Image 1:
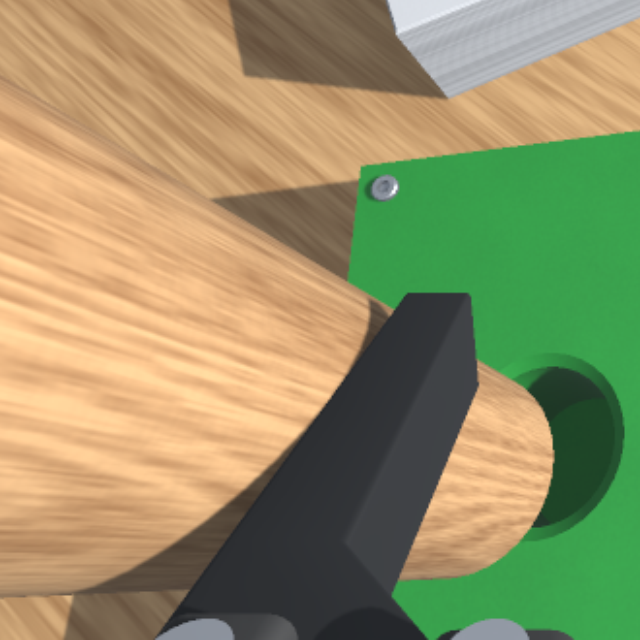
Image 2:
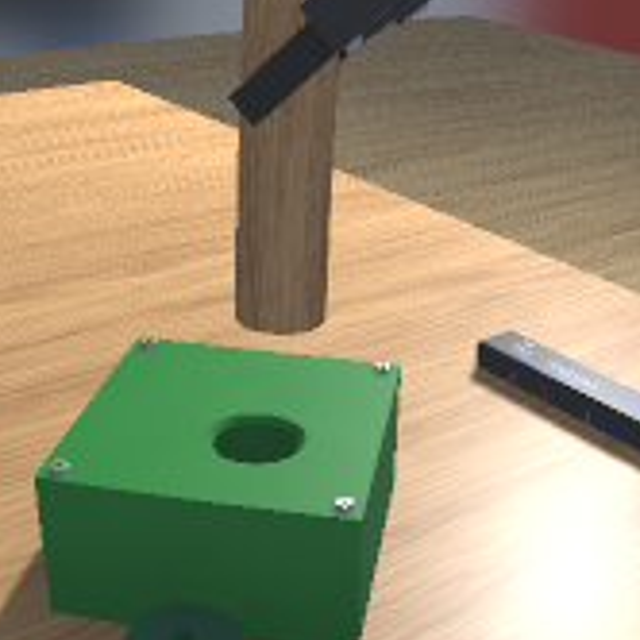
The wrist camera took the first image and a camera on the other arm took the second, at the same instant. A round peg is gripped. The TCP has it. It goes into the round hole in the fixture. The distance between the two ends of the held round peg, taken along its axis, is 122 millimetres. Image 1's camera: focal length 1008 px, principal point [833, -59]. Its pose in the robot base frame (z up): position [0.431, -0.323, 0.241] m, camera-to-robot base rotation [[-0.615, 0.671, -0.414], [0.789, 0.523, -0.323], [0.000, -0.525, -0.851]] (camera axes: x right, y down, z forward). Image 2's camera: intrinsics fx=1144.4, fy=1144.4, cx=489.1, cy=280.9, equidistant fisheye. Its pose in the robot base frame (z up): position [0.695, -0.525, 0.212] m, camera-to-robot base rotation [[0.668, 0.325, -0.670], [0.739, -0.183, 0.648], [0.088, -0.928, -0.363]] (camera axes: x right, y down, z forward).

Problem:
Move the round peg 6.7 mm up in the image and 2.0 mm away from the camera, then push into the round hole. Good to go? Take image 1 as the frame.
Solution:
Yes. It's already straight, so go ahead.
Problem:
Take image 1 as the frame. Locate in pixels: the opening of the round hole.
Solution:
[539, 443]
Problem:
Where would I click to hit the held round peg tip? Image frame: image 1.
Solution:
[460, 470]
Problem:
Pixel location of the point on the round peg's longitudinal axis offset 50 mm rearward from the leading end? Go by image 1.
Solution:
[299, 428]
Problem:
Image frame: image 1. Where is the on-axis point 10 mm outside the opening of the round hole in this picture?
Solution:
[524, 436]
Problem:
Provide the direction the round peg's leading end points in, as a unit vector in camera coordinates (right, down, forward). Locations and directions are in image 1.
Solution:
[-0.01, 0.52, 0.85]
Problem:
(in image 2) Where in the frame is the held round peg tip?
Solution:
[280, 316]
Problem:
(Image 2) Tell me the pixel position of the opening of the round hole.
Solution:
[256, 437]
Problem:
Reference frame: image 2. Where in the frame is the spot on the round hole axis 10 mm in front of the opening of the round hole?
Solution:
[256, 407]
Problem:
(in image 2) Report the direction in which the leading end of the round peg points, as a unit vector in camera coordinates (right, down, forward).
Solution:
[-0.09, 0.93, 0.35]
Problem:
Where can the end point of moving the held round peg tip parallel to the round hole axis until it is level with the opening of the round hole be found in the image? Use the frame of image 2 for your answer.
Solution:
[278, 441]
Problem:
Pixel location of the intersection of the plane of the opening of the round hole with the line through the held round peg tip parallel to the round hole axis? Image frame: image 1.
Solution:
[533, 488]
